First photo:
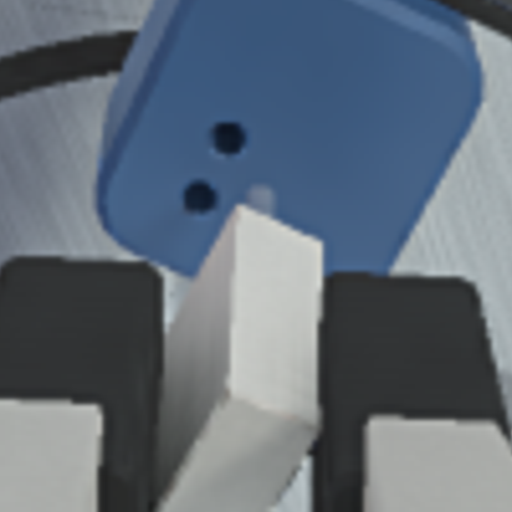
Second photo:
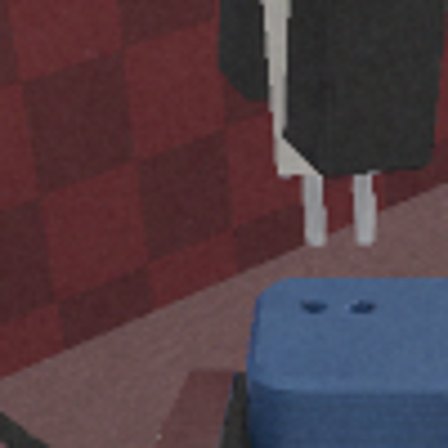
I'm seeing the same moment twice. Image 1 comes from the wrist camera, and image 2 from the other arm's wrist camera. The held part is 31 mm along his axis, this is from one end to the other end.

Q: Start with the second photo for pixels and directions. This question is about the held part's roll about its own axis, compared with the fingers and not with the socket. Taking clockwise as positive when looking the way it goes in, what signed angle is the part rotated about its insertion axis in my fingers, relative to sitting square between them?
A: 25°

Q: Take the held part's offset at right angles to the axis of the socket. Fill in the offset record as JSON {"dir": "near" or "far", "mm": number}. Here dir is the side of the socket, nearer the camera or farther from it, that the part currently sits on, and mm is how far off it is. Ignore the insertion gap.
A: {"dir": "near", "mm": 2.2}
